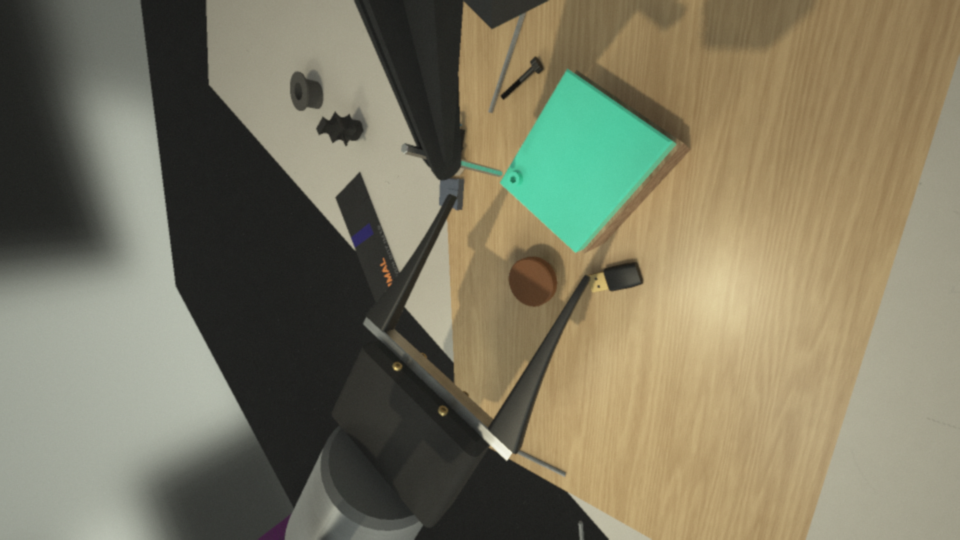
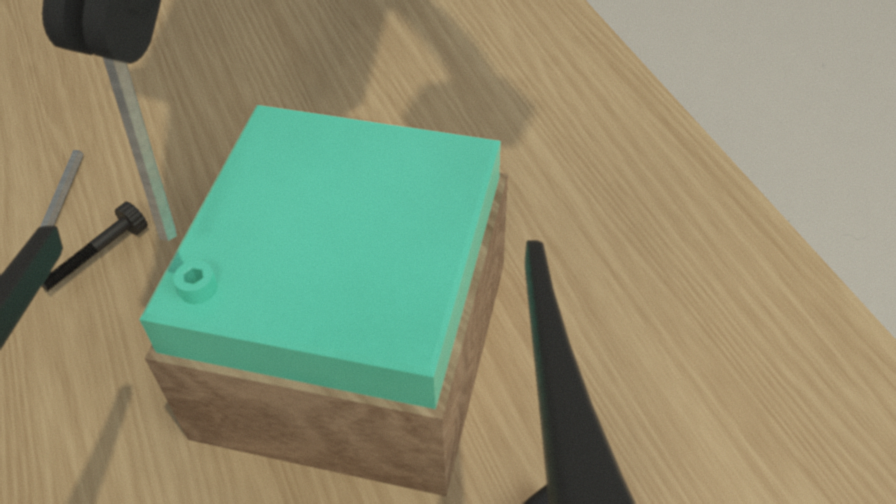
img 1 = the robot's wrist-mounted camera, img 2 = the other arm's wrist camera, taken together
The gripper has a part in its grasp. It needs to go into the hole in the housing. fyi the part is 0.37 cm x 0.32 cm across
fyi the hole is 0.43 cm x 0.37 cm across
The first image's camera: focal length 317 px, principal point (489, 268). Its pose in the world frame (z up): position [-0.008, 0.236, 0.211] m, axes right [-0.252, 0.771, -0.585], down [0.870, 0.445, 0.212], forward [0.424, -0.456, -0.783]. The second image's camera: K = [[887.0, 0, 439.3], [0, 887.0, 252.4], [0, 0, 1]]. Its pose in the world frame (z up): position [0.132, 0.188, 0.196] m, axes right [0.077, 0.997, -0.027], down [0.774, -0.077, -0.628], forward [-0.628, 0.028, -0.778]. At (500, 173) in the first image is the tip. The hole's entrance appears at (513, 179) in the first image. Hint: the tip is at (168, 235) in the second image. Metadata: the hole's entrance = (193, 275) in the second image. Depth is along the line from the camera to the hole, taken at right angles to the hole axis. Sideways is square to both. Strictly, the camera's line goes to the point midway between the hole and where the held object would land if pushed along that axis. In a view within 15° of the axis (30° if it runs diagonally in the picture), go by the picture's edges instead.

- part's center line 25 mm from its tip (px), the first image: (472, 166)
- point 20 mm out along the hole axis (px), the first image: (492, 179)
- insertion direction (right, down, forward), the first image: [0.59, -0.21, 0.78]
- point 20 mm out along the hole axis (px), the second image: (166, 209)
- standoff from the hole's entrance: 10.3 mm
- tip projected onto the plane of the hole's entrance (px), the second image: (181, 268)
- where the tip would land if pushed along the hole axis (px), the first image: (510, 174)
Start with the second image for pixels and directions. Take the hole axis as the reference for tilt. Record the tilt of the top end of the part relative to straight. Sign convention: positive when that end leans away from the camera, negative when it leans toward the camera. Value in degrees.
6°
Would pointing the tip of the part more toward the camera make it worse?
Yes
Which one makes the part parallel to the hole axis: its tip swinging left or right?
right
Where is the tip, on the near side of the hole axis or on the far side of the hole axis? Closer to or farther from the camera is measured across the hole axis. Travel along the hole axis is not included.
far side
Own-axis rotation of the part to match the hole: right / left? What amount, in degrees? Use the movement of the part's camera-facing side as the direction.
1° right
